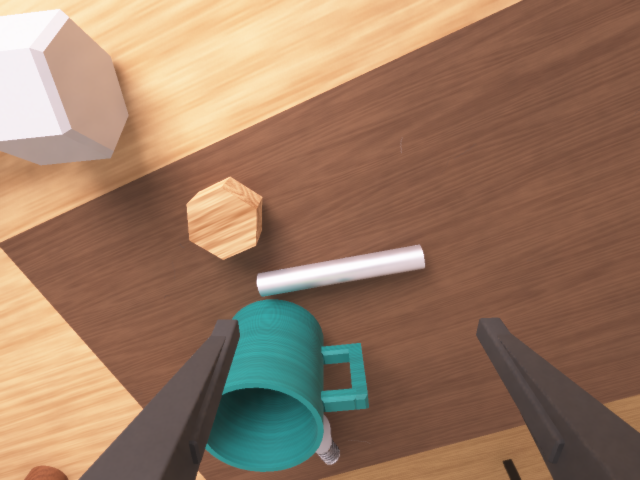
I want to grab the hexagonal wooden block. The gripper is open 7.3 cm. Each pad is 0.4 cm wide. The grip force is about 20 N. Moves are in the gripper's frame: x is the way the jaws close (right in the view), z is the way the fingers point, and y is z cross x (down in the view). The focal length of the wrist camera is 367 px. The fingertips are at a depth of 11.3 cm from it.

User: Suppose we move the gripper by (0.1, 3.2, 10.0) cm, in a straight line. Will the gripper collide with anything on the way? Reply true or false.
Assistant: false

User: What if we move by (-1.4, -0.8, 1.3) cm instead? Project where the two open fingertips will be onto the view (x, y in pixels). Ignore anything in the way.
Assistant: (203, 283) and (423, 281)

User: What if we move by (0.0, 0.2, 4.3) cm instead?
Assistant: (261, 266) and (437, 264)
